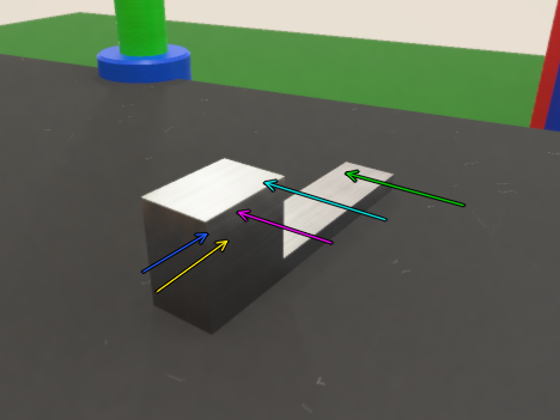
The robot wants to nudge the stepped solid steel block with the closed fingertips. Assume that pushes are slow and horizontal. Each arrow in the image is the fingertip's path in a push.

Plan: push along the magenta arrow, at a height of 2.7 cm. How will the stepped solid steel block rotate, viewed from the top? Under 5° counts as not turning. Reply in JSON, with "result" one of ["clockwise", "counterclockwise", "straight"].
{"result": "clockwise"}
